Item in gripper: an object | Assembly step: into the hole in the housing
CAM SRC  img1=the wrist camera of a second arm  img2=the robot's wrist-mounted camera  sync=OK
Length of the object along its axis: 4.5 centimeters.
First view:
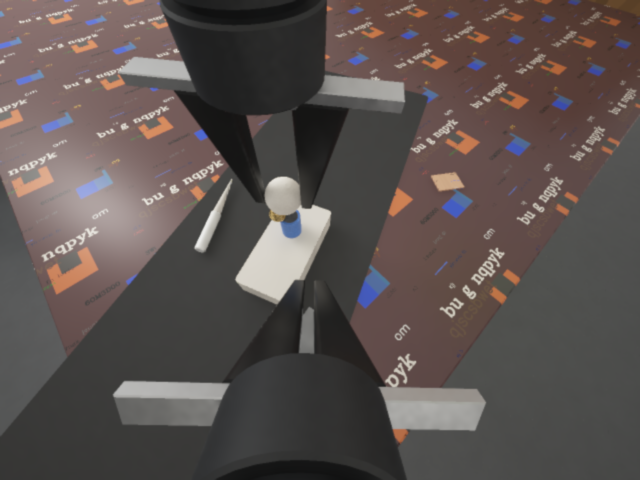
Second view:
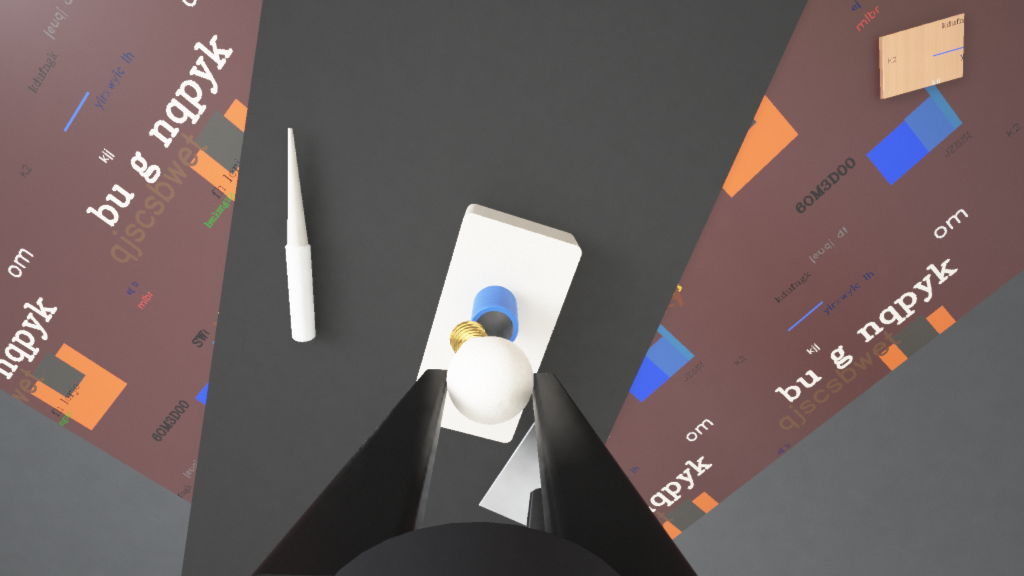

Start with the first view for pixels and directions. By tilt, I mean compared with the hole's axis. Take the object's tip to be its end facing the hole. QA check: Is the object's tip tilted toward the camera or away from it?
The tip is tilted 10° away from the camera.

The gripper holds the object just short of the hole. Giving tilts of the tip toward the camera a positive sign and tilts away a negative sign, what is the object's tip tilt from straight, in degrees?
-10°

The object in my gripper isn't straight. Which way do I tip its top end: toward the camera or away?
Away from the camera.

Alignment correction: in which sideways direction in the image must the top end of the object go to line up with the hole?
Left

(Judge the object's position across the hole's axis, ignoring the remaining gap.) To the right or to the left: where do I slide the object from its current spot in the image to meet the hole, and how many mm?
To the right, 10 mm

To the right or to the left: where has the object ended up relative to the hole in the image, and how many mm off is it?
To the left, 10 mm

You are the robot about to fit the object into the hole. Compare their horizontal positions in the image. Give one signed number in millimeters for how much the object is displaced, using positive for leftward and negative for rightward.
+10 mm
